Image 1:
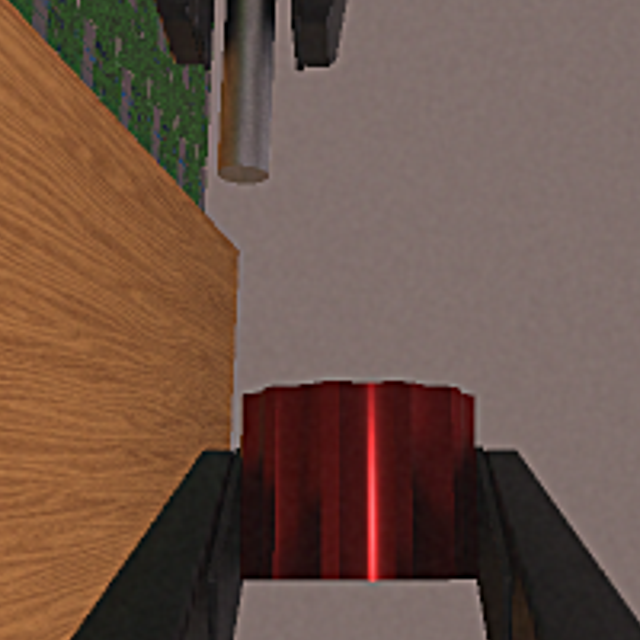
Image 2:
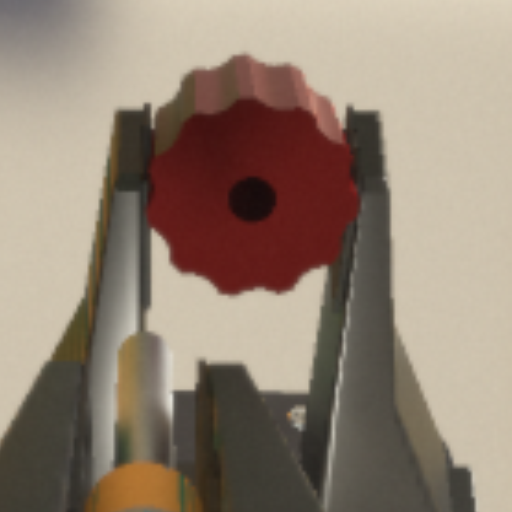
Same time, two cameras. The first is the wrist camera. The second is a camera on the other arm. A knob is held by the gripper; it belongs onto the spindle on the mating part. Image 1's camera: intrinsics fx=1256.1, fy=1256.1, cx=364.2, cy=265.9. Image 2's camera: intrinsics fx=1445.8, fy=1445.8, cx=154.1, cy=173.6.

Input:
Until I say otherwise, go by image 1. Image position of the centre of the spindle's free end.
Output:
(242, 174)
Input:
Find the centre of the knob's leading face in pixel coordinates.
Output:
(358, 398)
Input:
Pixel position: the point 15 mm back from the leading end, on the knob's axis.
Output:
(358, 514)
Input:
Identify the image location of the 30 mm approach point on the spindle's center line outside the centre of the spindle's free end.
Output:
(232, 406)
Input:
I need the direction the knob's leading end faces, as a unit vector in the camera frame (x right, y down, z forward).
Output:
[-0.01, -0.97, 0.24]
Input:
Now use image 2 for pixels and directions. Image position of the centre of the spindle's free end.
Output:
(144, 355)
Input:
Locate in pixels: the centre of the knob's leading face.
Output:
(252, 199)
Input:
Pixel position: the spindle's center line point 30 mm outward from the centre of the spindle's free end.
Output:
(144, 271)
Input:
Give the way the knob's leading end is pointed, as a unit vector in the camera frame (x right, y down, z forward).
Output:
[-0.02, 0.33, -0.94]
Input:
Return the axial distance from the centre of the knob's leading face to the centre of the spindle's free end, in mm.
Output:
26.5
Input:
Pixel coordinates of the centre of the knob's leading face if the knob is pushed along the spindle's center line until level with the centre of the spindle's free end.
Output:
(266, 265)
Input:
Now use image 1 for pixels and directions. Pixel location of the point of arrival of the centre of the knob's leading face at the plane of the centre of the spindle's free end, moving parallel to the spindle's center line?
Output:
(361, 208)
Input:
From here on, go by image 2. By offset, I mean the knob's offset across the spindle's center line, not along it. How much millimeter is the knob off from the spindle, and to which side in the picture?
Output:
16.5 mm to the right
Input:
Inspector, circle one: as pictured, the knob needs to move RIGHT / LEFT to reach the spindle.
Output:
Left
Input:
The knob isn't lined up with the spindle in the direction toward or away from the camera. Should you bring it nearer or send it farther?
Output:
Farther
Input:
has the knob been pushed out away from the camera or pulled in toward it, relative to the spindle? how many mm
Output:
pulled in toward the camera, 10.6 mm
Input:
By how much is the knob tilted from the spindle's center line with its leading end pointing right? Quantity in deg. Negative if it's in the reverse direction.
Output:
-2
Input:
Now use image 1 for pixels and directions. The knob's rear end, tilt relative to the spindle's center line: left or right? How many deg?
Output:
1 degree right
